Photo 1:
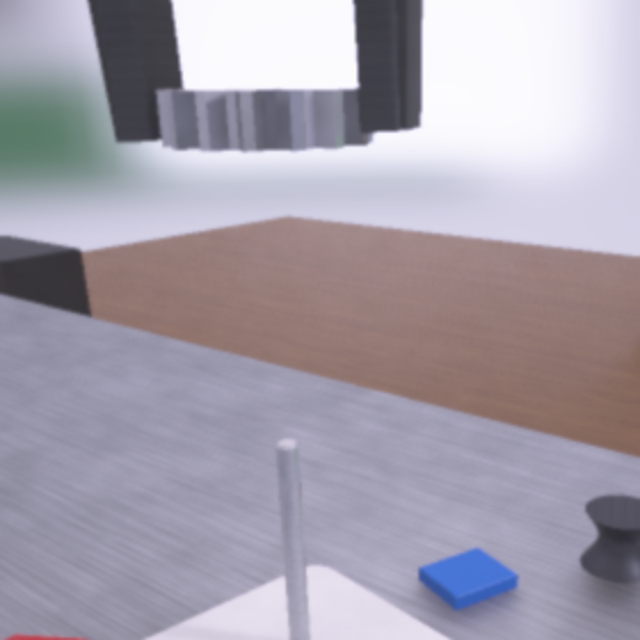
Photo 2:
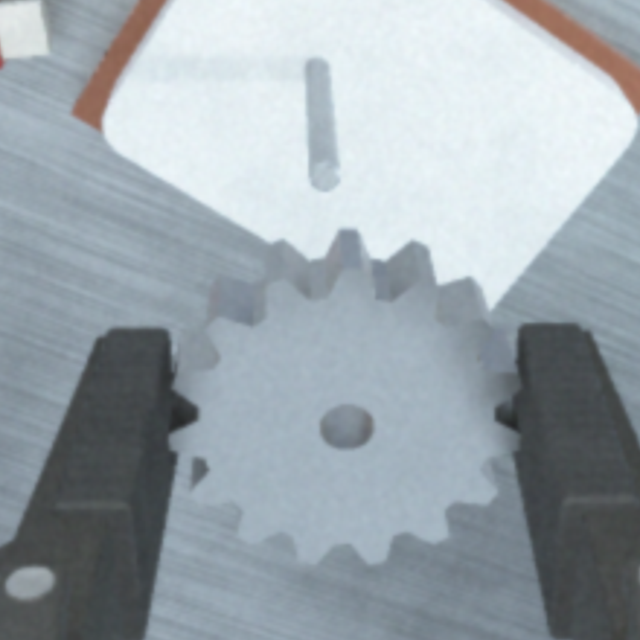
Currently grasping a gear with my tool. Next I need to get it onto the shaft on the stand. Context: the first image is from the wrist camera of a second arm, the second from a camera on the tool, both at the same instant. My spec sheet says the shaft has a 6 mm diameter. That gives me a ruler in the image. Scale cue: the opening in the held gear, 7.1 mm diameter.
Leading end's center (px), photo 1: (269, 144)
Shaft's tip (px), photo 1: (286, 442)
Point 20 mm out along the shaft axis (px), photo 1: (282, 367)
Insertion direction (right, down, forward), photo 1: [0.01, 0.92, 0.40]
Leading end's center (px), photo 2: (343, 380)
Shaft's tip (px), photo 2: (325, 178)
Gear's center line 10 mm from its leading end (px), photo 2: (346, 421)
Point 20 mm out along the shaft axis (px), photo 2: (328, 224)
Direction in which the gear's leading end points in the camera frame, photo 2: [-0.04, -0.49, 0.87]
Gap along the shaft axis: 71.7 mm
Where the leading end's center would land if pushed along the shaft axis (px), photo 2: (327, 174)
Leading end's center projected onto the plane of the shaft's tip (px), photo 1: (289, 441)
